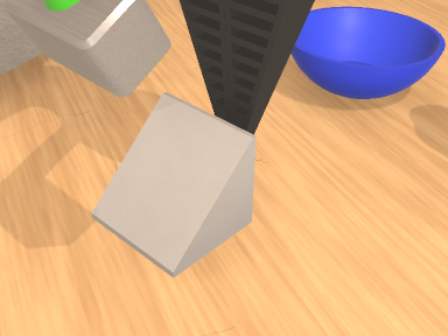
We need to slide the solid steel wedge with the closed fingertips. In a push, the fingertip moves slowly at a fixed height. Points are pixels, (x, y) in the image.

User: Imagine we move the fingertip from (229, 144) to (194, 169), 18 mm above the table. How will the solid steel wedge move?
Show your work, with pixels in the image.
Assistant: In the image, it goes mostly left.
The center of mass is at (182, 185). Projected to the push's height, it's at (181, 180).
The push's line passes through the center of mass.
Pushing left, through the center of mass, slides it with almost no turn.
Answer: It slides along with almost no turn.
